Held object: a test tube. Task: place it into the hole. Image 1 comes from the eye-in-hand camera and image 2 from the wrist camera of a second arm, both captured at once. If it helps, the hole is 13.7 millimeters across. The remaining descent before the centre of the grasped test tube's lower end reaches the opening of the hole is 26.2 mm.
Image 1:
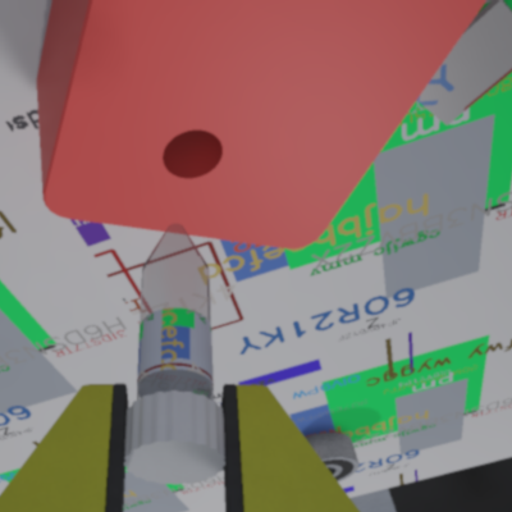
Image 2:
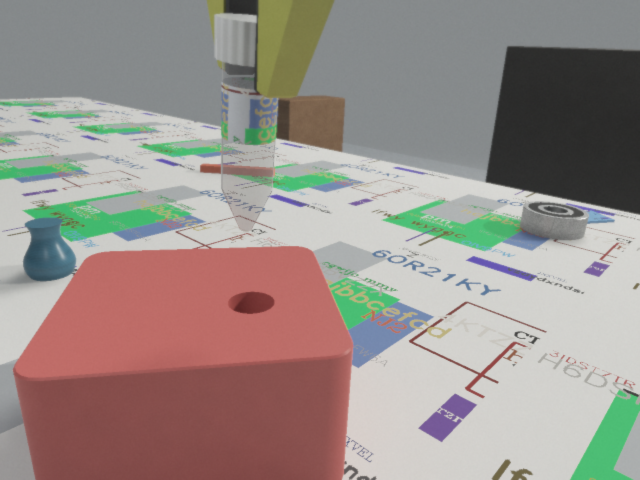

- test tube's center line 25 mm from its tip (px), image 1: (175, 331)

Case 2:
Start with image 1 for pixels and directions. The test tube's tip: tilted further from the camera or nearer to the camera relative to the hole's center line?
further

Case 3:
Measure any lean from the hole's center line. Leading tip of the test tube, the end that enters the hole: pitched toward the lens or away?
Away
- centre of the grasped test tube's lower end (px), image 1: (175, 228)
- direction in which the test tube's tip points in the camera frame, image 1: [0.00, -0.82, 0.57]
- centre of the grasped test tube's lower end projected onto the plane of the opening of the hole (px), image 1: (158, 142)

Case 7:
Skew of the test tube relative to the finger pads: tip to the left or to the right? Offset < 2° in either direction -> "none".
none
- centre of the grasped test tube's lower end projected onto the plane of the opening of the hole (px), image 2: (246, 317)
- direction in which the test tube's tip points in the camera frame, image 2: [-0.11, 0.88, 0.47]
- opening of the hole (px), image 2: (251, 302)
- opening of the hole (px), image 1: (192, 155)
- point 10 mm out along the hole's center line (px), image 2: (251, 271)
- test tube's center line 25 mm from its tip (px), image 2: (248, 135)

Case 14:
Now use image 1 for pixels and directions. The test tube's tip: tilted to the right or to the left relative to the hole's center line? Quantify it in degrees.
right, 8°

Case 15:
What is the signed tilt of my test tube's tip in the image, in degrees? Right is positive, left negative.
8°
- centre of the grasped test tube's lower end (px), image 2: (245, 228)

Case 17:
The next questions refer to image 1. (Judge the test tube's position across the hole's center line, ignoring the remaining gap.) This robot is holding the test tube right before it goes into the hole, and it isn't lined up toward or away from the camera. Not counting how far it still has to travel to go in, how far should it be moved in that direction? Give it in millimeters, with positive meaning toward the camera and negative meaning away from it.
-5.8 mm

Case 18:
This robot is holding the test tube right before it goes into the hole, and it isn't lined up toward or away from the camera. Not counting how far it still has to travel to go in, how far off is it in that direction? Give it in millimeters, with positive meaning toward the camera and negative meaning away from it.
+5.8 mm
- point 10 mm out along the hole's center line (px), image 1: (200, 185)

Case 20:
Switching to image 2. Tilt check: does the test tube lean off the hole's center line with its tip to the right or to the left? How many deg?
left, 2°
